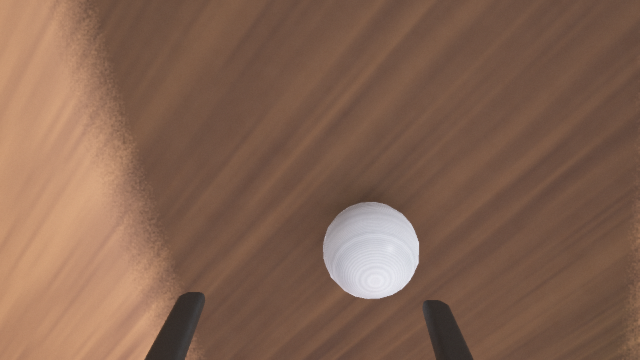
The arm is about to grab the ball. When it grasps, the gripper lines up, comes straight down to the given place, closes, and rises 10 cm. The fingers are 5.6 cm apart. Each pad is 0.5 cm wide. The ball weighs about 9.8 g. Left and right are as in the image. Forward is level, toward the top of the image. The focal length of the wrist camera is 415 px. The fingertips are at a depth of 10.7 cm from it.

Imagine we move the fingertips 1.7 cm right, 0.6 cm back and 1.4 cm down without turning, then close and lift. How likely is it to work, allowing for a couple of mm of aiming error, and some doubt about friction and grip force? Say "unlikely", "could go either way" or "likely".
unlikely

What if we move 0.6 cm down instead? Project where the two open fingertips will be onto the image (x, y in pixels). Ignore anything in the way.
(211, 281) and (417, 288)

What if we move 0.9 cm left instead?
(171, 298) and (389, 305)

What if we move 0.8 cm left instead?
(175, 298) and (392, 305)

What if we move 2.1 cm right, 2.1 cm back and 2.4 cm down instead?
(296, 295) and (465, 301)

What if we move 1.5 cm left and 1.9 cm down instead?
(171, 252) and (359, 259)

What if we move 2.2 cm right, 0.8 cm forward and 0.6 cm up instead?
(289, 289) and (527, 297)
